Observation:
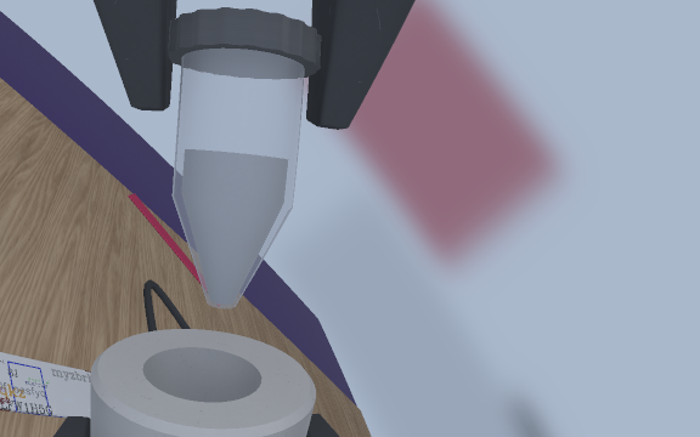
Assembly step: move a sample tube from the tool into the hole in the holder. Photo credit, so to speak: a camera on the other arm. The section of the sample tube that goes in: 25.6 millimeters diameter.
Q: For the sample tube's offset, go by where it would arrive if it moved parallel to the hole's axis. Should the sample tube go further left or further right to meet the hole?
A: left
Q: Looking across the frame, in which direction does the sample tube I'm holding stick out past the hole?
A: To the right.
